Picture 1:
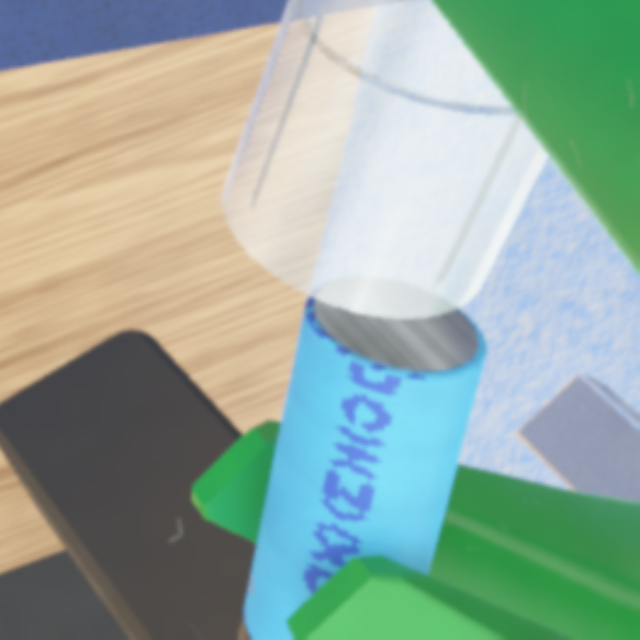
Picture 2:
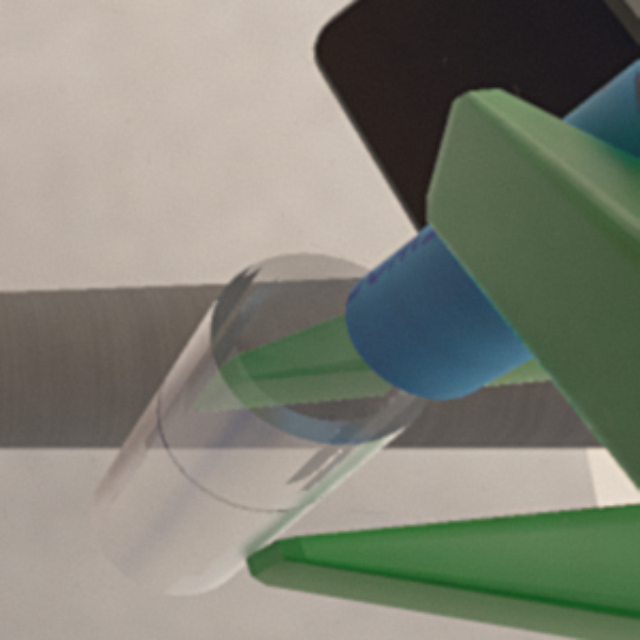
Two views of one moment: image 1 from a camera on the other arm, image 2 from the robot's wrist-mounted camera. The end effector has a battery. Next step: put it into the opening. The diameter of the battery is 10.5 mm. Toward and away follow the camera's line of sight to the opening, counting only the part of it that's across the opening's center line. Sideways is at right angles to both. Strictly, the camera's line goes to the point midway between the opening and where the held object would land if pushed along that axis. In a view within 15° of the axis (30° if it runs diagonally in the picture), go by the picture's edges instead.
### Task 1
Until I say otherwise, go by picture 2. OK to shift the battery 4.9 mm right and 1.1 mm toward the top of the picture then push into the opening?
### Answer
No. That move goes the wrong way. Swing the battery's rear end 10° left, pivoting on its tip. Shift the battery 4.9 mm left and 1.1 mm toward the top of the picture. Then push it straight in.
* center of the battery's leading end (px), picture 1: (394, 321)
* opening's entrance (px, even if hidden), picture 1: (349, 228)
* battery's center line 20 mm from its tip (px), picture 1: (344, 537)
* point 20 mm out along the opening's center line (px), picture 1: (270, 413)
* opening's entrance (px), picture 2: (321, 345)
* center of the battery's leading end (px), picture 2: (416, 333)
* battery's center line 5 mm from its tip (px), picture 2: (457, 305)
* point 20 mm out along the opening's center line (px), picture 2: (425, 226)
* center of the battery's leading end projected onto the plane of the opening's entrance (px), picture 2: (394, 355)
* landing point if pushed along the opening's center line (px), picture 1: (415, 278)
